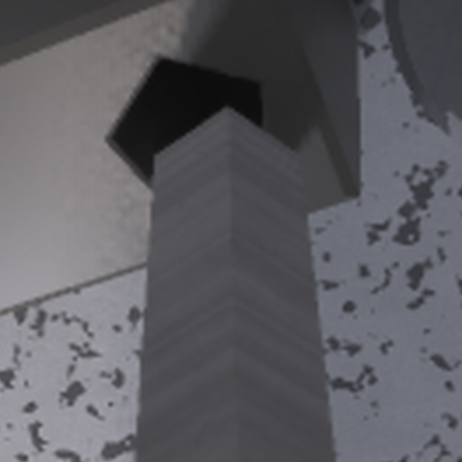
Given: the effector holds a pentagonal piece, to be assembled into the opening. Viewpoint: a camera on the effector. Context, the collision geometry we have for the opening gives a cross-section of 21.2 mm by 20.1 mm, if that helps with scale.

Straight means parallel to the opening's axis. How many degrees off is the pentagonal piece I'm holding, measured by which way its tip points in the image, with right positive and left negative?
-5°
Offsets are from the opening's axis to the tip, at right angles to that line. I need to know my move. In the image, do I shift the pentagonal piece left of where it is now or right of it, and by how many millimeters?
Left of it, 5.1 mm
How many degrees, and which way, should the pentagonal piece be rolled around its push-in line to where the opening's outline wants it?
23° counterclockwise.
